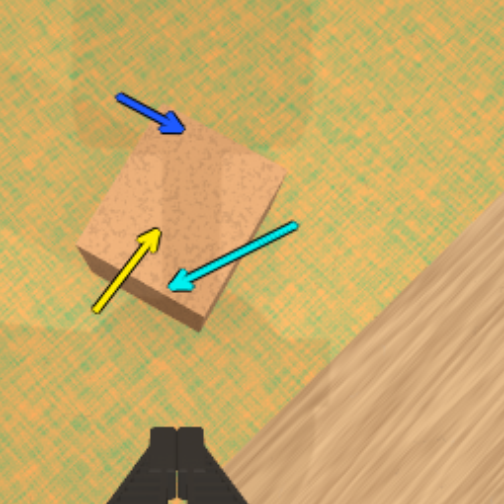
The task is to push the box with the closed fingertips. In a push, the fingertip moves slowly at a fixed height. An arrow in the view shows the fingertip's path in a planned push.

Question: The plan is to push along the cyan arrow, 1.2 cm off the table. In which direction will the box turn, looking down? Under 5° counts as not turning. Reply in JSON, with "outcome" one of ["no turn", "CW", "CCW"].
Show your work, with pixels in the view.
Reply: The push goes from (294, 225) to (172, 286).
In the view, it goes mostly left.
The center of mass is at (182, 225). Projected to the push's height, it's at (181, 233).
The push's line passes below the center of mass.
Pushing left, below the center of mass, turns it clockwise.
Answer: {"outcome": "CW"}
